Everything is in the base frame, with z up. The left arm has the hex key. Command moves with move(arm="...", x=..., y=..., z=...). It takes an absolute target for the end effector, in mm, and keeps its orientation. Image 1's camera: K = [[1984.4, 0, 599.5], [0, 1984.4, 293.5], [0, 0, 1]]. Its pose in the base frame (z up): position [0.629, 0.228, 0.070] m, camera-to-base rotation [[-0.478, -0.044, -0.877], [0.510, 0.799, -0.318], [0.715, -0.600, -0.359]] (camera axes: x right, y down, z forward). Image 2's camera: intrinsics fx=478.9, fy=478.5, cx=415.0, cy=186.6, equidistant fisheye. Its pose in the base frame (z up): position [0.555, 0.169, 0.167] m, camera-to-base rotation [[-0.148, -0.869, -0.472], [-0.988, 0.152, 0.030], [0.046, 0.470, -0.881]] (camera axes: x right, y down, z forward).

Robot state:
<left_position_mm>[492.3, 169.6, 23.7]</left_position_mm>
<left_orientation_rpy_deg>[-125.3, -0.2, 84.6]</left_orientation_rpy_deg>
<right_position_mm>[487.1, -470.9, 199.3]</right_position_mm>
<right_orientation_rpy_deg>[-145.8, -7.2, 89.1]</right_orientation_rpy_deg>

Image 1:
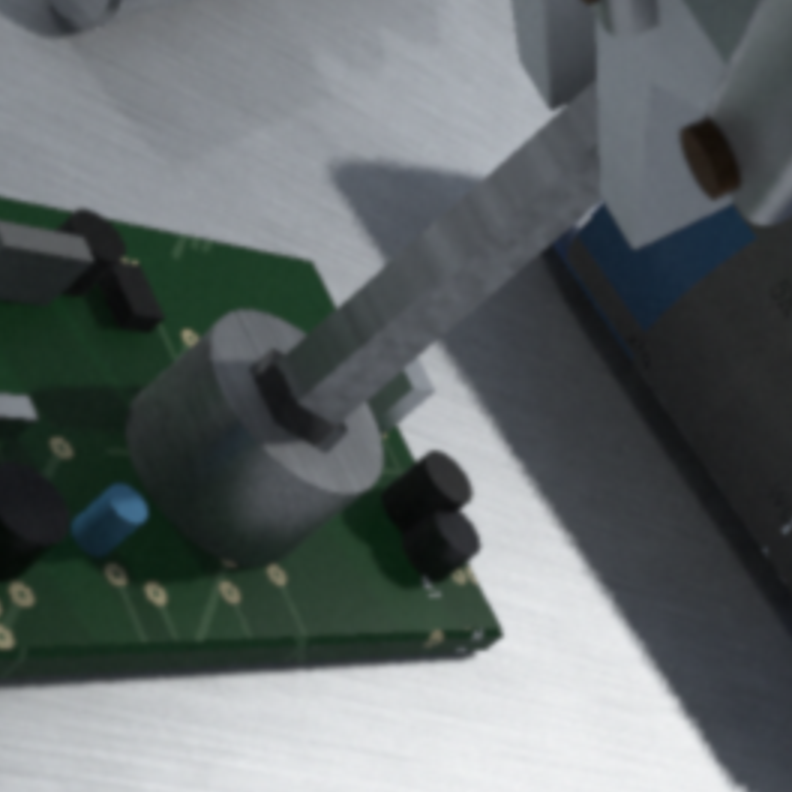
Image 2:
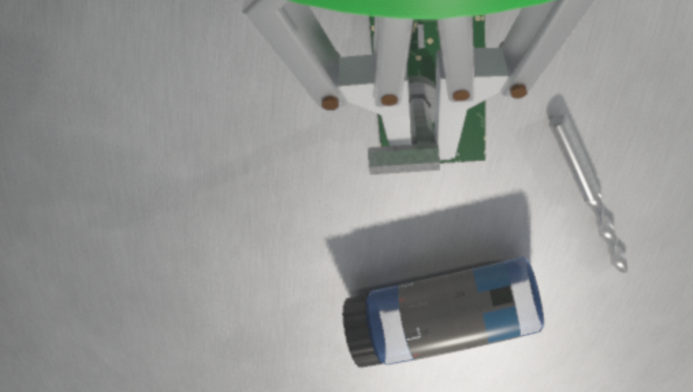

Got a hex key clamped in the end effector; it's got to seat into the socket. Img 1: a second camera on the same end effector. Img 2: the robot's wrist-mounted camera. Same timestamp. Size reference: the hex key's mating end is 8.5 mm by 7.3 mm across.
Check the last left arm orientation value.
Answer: [-125.3, -0.2, 84.6]
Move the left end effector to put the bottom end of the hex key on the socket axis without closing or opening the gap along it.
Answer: move(arm="left", x=492.3, y=169.6, z=23.7)
